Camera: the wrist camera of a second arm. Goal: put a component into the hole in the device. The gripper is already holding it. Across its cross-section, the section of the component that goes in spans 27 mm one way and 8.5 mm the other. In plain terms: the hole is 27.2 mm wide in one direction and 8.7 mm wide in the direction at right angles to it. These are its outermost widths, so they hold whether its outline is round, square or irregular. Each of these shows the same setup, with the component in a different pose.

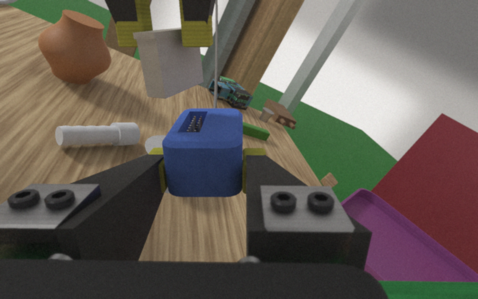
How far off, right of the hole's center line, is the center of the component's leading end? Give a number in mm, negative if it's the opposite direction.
-6

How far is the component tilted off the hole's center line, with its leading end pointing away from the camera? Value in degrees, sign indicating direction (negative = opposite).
+1

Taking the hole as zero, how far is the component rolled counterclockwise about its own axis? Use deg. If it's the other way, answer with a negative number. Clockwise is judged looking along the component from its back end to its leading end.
-24

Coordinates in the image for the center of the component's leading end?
[177, 89]

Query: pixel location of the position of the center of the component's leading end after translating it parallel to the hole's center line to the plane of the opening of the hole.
[181, 120]

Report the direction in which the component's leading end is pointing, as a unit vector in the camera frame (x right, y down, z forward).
[0.04, 0.89, 0.45]

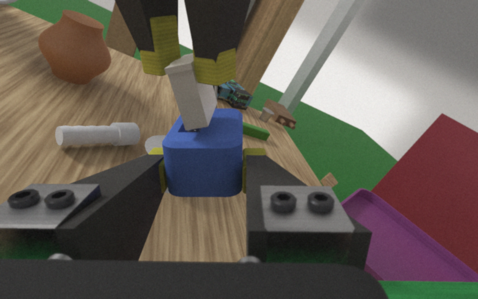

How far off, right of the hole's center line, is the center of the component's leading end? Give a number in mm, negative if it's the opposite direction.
+4

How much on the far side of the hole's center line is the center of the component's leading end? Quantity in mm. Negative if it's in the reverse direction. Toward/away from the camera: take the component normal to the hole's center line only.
-8

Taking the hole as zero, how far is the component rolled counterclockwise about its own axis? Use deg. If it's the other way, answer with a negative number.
-2

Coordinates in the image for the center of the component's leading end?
[203, 115]

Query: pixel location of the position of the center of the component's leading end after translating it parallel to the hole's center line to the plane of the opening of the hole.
[203, 127]

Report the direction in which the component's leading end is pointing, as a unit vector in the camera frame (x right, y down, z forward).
[0.20, 0.87, 0.44]

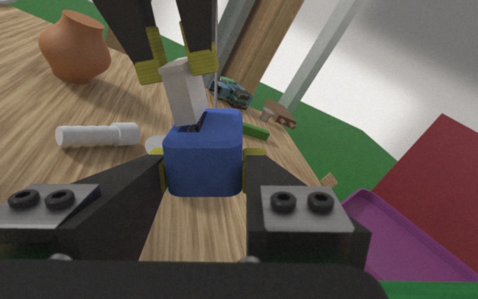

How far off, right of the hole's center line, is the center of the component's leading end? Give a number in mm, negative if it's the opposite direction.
0

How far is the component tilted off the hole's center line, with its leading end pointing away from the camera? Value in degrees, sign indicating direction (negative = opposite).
-2

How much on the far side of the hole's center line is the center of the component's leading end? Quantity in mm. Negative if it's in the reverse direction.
0

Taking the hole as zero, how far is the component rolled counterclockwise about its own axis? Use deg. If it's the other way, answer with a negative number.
-3

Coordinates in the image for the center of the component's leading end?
[193, 114]

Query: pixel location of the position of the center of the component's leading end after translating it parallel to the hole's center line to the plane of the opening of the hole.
[194, 120]

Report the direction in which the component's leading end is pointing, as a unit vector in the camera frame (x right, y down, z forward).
[0.17, 0.89, 0.42]

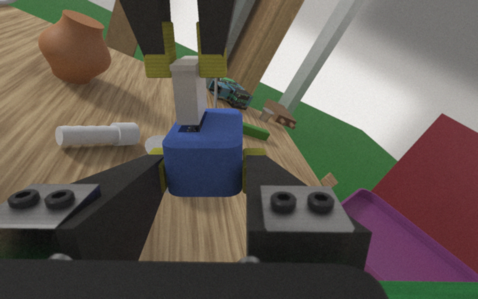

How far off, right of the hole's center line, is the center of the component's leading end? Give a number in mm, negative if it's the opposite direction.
0

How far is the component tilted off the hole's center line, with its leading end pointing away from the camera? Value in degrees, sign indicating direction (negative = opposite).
0

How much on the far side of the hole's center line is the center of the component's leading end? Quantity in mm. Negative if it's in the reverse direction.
0

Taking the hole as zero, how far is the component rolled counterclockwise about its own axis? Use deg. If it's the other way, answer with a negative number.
0

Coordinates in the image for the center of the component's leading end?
[193, 114]

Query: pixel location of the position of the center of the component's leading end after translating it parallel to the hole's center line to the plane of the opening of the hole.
[194, 120]

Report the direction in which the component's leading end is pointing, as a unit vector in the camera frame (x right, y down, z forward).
[0.00, 0.90, 0.43]

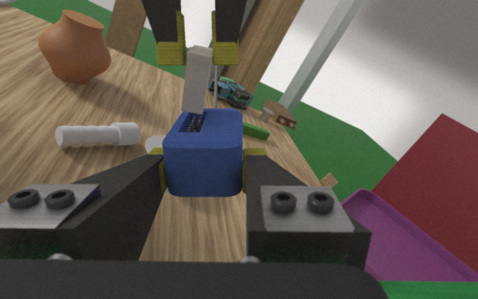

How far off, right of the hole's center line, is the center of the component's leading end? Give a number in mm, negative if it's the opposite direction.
+1

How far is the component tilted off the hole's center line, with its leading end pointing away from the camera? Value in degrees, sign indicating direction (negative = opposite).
+2

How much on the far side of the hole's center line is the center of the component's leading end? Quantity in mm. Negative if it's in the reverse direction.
+5

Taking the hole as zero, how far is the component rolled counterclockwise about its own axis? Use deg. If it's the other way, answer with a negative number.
+4

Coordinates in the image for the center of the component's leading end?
[194, 103]

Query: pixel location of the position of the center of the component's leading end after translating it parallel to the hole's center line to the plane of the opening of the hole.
[195, 117]

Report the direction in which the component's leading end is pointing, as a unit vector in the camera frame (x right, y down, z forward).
[-0.20, 0.88, 0.42]

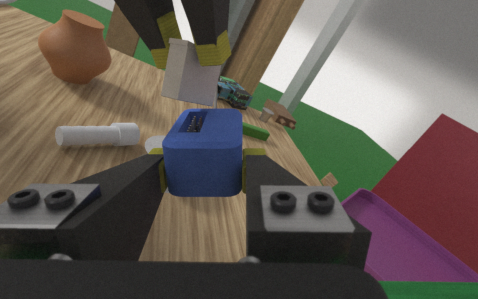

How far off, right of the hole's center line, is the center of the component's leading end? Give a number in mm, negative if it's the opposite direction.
-2

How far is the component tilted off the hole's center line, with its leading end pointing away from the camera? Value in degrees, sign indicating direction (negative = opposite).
-13

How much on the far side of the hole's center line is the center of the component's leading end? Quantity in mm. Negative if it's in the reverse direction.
+6

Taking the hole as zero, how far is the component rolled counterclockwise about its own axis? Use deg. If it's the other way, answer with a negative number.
-27

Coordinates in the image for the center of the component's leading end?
[188, 101]

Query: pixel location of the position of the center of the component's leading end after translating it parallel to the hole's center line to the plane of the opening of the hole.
[189, 116]

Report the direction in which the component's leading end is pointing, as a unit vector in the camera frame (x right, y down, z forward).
[-0.23, 0.96, 0.16]
